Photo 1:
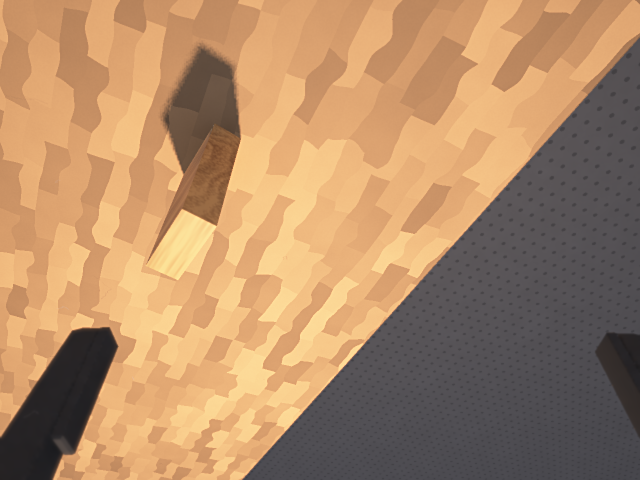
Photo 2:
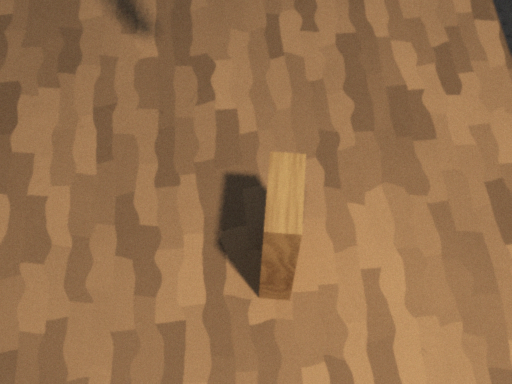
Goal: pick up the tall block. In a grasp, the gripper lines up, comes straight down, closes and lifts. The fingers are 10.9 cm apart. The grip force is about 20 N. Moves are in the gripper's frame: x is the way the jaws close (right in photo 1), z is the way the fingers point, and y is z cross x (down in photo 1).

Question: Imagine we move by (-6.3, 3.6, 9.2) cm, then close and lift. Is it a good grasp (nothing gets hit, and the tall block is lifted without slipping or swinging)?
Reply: No.

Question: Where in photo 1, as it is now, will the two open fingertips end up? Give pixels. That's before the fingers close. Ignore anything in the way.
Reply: (64, 213) and (321, 215)

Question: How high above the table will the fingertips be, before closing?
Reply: 7.5 cm
